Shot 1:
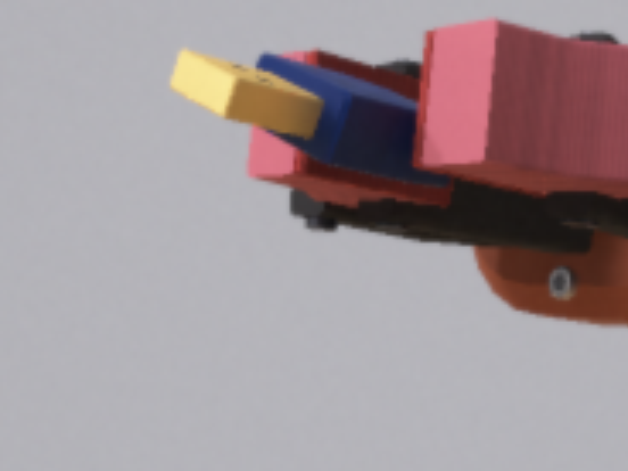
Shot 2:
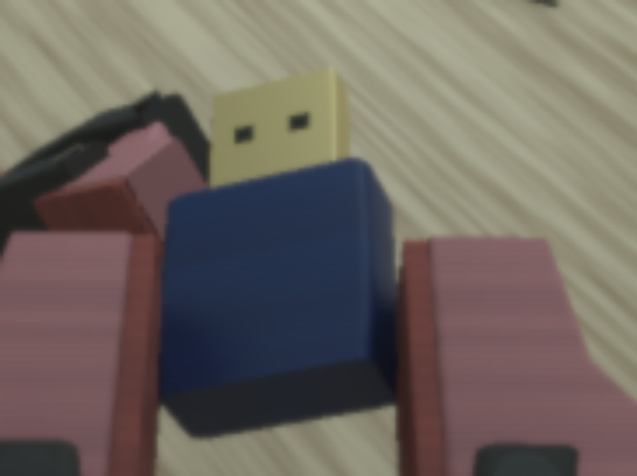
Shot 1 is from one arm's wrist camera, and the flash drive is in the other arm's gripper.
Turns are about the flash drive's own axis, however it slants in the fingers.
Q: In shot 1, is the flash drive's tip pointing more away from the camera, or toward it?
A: toward
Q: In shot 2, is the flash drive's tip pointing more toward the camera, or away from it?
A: away
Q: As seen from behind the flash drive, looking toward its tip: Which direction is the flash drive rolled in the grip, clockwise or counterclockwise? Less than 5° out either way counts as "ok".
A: counterclockwise
